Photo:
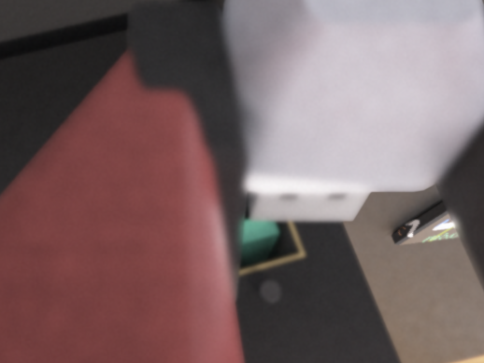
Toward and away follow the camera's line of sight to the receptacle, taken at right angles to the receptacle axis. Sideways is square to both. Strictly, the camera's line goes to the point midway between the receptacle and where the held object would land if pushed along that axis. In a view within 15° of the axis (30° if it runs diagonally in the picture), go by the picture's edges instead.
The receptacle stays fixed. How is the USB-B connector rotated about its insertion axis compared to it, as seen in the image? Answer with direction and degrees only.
clockwise 16 degrees

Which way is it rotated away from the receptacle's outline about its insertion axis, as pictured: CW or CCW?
CW

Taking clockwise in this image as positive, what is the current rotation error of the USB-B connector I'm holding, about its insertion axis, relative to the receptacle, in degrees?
+16°

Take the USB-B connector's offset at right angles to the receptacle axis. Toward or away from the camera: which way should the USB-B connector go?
Away from the camera

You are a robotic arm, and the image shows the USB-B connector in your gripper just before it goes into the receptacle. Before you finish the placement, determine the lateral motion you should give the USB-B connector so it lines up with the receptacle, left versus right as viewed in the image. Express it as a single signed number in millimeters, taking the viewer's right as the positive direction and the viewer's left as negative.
-2.3 mm

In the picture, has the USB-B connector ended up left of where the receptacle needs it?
No
